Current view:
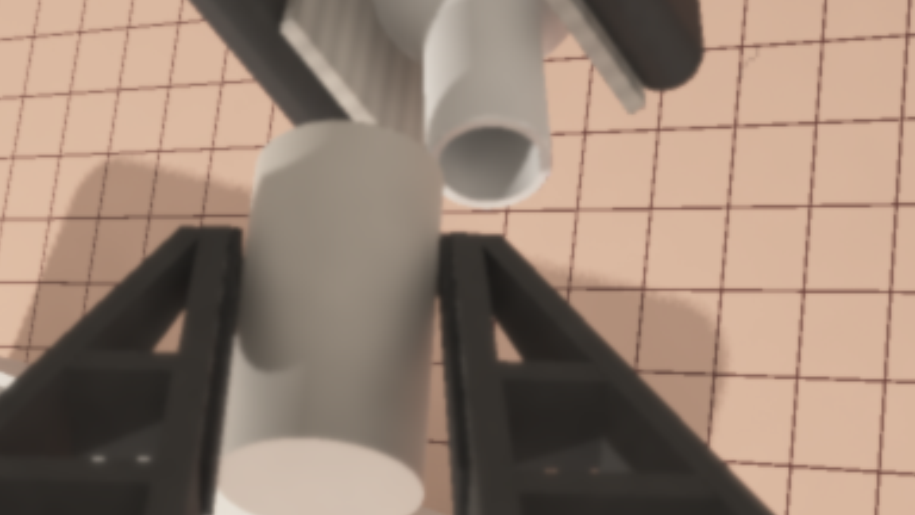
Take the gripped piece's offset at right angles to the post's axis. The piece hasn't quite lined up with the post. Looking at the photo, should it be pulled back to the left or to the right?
It should be pulled back to the right.

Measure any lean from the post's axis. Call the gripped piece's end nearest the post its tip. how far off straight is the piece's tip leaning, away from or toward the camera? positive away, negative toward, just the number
-11°

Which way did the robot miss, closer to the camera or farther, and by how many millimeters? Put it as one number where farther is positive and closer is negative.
-4.3 mm

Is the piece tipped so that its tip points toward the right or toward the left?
Its tip points toward the right.

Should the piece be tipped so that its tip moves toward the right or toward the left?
Its tip should move toward the left.
